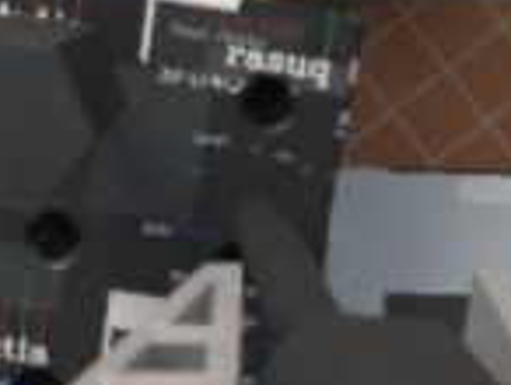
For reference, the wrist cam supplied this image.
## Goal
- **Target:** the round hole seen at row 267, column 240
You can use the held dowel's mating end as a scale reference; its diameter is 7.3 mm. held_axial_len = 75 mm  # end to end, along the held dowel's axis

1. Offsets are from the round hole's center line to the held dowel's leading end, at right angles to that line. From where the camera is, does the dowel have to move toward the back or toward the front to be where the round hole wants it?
back
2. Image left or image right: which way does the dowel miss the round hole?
Image right
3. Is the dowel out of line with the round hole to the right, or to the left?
right
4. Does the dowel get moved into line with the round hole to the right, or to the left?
left
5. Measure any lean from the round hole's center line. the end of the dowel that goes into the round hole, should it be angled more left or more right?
right
